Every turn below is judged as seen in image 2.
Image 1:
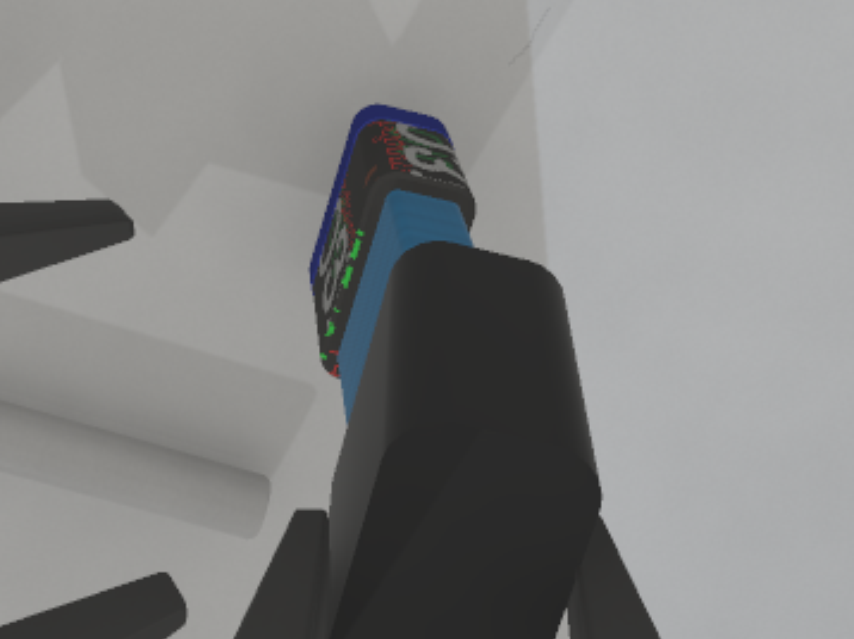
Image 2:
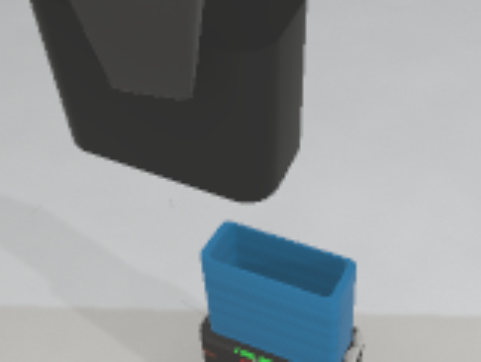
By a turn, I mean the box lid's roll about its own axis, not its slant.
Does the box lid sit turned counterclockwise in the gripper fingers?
no
